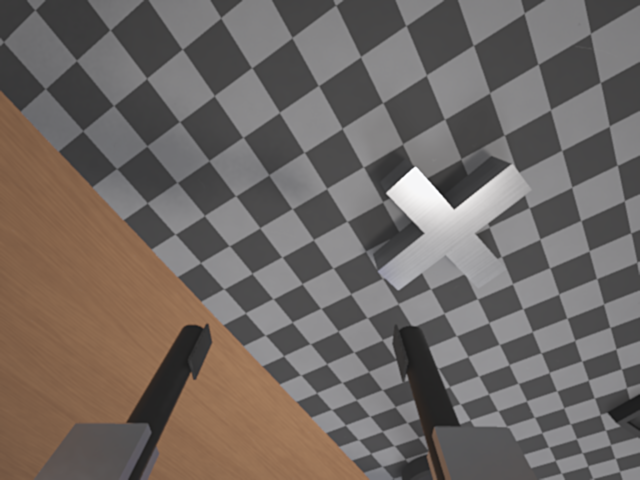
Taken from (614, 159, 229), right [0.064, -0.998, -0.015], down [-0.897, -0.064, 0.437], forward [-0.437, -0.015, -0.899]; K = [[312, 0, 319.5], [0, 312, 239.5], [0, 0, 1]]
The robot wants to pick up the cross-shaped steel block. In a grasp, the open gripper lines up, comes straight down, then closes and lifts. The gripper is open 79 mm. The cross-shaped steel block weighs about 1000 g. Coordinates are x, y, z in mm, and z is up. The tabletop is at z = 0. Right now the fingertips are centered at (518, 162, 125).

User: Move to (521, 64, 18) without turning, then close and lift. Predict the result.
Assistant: It's held firmly, and lifts cleanly.

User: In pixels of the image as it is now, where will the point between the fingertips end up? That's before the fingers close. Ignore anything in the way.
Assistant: (443, 235)
